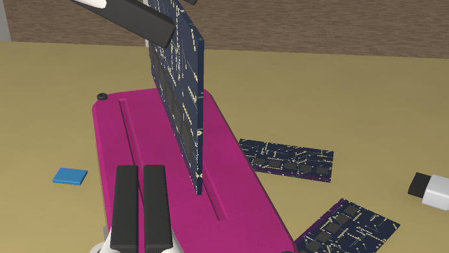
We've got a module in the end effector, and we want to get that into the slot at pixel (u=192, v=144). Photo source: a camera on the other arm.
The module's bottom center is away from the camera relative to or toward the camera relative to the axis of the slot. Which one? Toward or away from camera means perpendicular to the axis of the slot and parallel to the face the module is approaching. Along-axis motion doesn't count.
toward

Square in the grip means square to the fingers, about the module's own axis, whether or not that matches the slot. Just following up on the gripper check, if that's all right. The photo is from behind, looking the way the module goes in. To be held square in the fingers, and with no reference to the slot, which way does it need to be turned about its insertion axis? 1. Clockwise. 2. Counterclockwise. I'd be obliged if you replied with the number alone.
1
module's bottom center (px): (172, 123)
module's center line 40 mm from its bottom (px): (169, 17)
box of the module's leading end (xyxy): [152, 75, 200, 191]
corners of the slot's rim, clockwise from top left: (168, 95), (173, 94), (225, 215), (218, 216)
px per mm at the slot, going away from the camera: 1.4
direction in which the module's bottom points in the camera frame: [0.05, 0.81, 0.59]

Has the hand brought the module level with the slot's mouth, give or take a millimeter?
no
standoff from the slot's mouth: 11.1 mm
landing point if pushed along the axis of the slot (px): (172, 148)
